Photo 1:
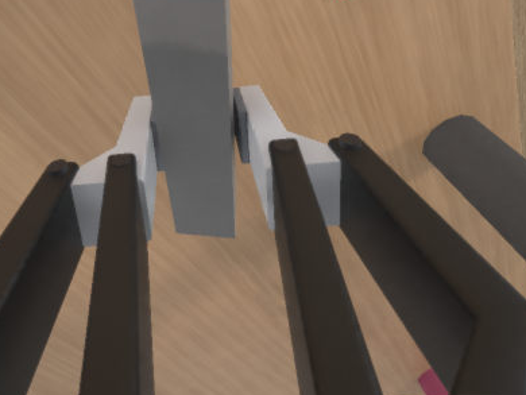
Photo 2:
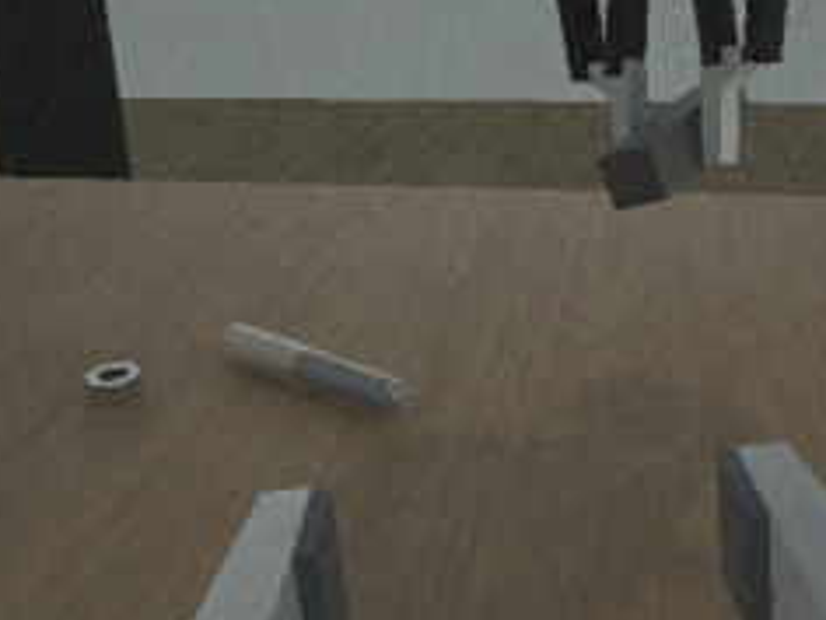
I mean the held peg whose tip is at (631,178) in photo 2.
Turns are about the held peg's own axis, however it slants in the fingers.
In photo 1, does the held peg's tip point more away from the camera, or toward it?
Away
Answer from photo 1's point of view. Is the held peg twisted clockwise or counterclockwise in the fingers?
Clockwise
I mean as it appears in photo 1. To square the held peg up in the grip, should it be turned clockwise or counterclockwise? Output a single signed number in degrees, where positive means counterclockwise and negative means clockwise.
+9.9
